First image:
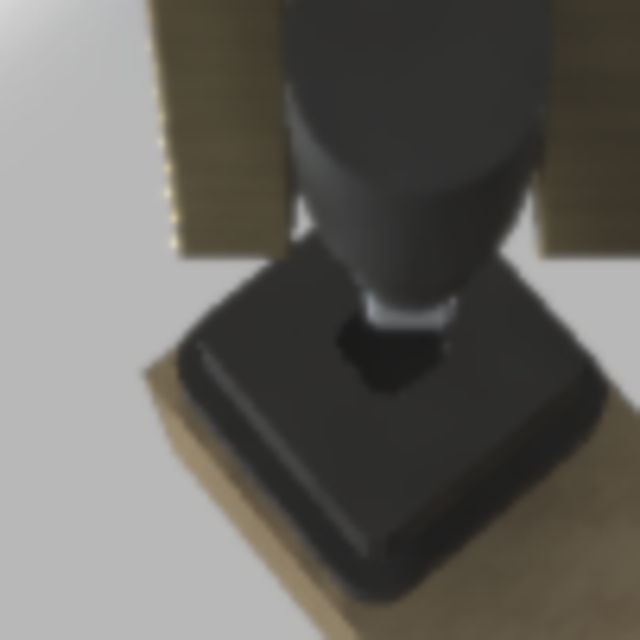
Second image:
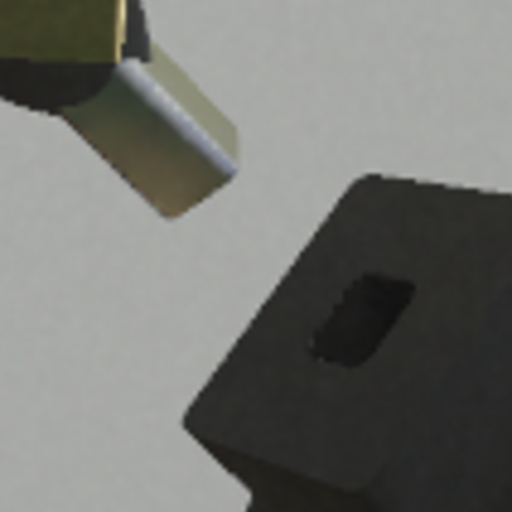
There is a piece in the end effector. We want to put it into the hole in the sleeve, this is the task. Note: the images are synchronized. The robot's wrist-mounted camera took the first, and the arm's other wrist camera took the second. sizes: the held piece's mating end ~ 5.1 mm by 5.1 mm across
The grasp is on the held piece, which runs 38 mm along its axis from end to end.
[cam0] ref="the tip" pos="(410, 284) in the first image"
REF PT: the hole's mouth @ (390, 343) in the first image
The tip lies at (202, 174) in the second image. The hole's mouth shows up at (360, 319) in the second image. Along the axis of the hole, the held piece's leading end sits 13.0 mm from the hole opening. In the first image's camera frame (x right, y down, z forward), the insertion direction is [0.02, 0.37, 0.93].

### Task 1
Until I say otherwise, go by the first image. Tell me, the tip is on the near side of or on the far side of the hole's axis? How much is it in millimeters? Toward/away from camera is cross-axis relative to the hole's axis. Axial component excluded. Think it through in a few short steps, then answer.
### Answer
The first image: tip at (410, 284), hole at (390, 343)
The second image: tip at (202, 174), hole at (360, 319)
Let g be the gap along the axis, d the offset away from the first image's camera, and s the offset to the right in the first image
s ≈ 1.1 mm
In the first image it looks 3.4 mm out along the axis: 0.26 g + 0.97 d - 0.01 s = 3.4
In the second image it looks 10.7 mm out along the axis: 0.86 g - 0.2 d - 0.46 s = 10.7
Solving: g = 13.0 mm, d = 0.0 mm
Answer: 0.0 mm
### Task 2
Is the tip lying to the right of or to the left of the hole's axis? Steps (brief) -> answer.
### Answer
Tip at (410, 284), hole at (390, 343)
Gap along the axis ≈ 13.0 mm
Pushed straight in, it lands at (408, 343)
Its miss has a component of 17.7 px right
Scale that way ≈ 15.63 px/mm
Offset = 17.7 / 15.63 = 1.1 mm
Answer: Right
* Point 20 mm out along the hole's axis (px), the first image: (390, 249)
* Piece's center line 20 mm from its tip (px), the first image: (413, 172)
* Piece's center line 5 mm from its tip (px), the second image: (138, 111)
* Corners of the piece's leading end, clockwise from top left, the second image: (164, 172), (239, 120), (241, 175), (164, 229)
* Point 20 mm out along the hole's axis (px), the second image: (112, 73)
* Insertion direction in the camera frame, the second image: [0.69, 0.68, 0.25]
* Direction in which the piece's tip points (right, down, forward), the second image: [0.69, 0.68, 0.25]
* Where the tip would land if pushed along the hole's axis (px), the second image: (361, 332)
